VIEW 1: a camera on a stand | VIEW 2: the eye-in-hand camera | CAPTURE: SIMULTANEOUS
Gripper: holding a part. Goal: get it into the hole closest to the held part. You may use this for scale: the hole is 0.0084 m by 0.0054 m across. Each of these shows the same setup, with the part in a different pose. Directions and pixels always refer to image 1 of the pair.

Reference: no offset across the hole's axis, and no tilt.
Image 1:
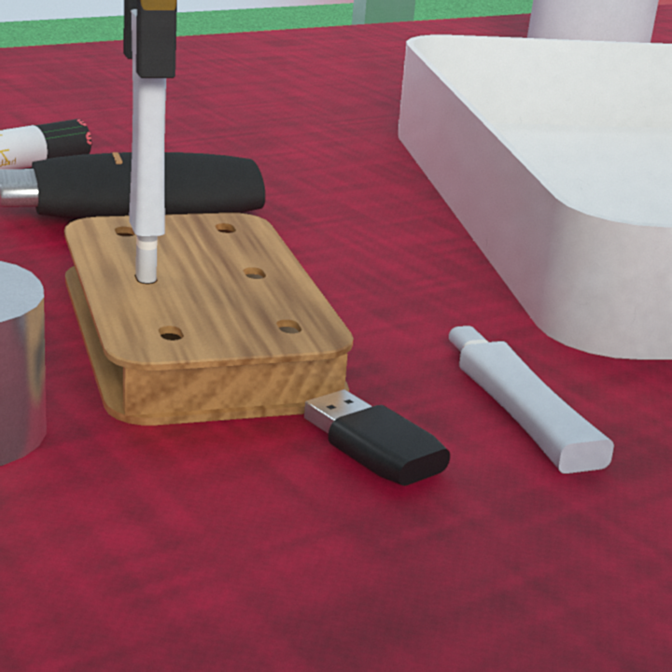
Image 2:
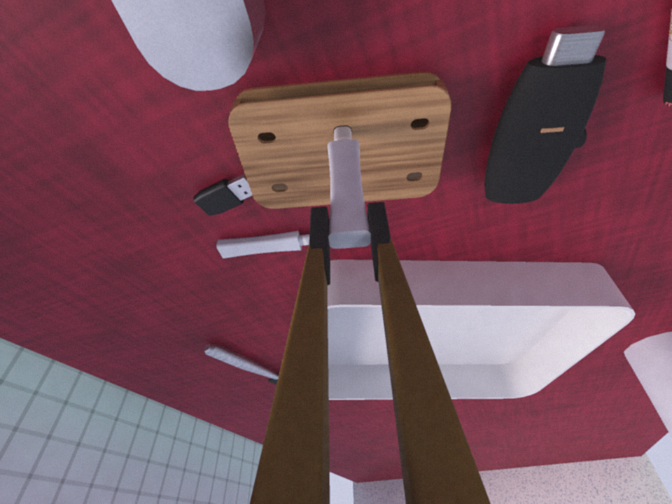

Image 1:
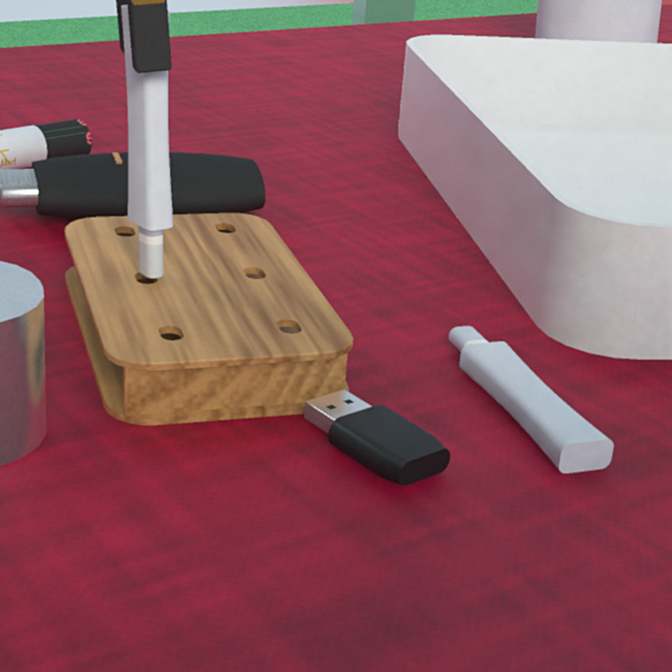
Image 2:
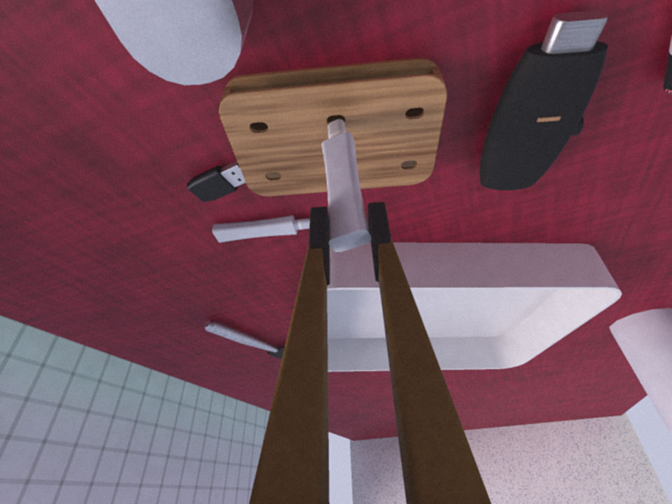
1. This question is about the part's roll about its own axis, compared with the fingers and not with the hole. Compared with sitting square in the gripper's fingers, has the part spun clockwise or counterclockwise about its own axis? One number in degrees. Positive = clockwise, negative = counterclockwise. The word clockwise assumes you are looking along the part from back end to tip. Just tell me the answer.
-18.4

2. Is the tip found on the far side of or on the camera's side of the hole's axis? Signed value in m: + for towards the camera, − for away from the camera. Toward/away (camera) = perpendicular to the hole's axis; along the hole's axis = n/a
0.000

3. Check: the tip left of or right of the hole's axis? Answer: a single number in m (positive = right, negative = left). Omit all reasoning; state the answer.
0.001

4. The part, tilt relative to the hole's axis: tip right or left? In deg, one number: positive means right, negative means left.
2.2

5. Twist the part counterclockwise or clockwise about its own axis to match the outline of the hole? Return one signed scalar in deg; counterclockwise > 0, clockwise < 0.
-18.4
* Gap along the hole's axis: 0.001 m

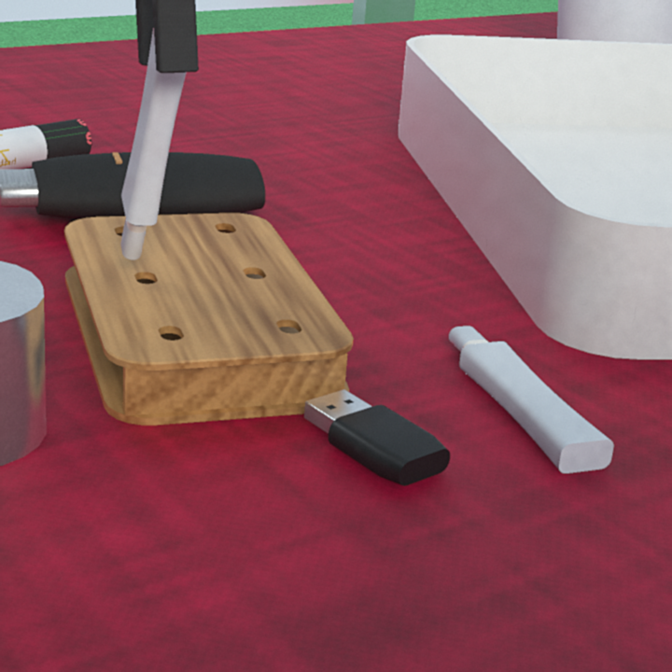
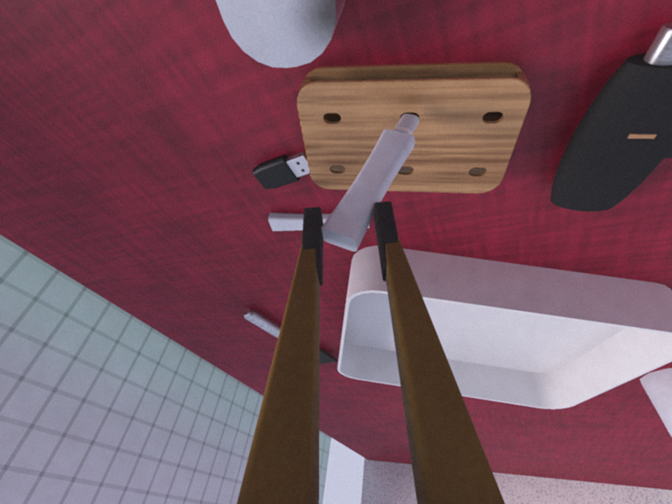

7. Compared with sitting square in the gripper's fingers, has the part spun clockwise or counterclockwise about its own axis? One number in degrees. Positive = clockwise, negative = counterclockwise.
-2.1

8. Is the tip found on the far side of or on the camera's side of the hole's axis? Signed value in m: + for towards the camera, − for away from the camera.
0.000

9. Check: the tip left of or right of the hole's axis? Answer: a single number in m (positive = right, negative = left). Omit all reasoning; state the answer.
-0.004

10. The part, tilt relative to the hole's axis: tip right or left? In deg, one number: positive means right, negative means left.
-8.2

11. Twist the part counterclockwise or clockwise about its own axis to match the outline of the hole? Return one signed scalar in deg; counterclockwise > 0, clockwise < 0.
0.0
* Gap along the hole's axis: 0.008 m
